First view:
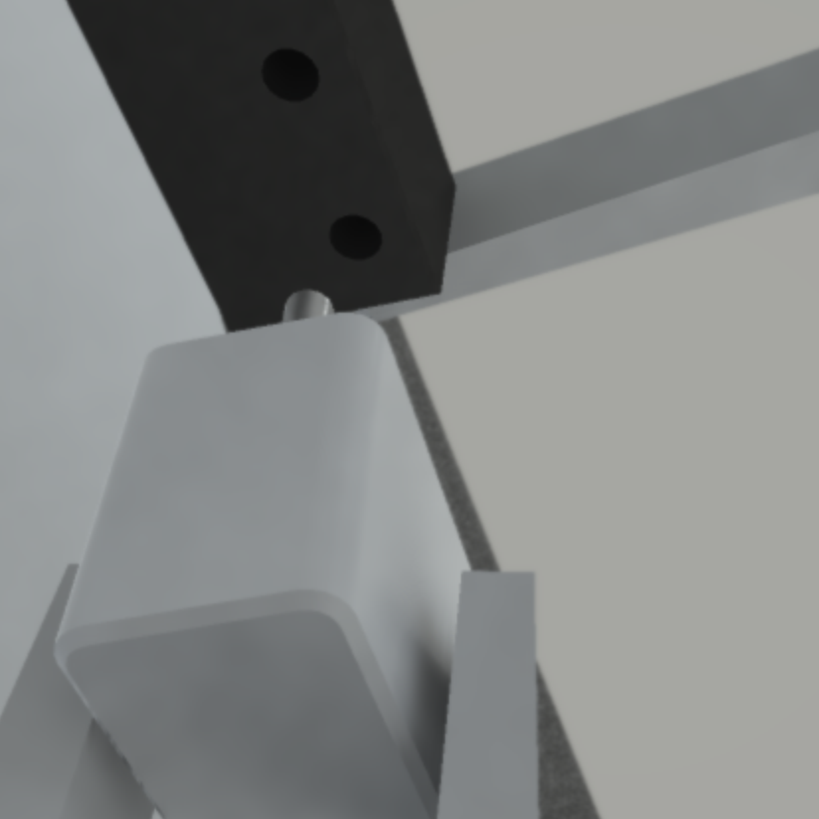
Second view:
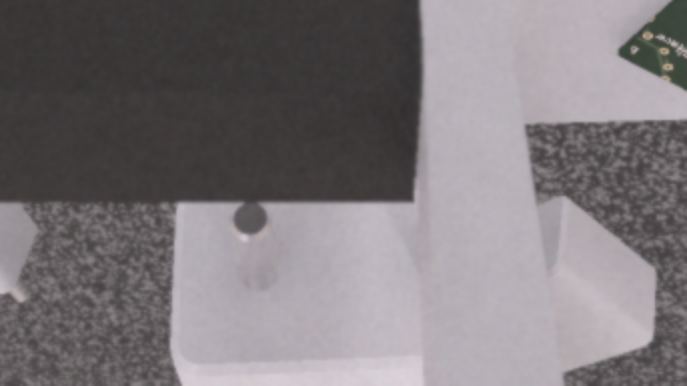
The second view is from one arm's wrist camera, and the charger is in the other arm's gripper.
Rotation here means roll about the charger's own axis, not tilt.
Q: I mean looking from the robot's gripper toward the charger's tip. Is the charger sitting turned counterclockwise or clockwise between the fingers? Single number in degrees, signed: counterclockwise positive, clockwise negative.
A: 12
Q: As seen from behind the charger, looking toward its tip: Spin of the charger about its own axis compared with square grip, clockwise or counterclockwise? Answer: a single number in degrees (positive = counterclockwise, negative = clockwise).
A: 12
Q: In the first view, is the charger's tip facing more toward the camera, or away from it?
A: away
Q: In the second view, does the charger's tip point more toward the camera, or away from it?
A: toward
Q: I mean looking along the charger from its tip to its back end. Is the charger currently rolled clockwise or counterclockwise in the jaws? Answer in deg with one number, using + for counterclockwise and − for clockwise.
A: -12
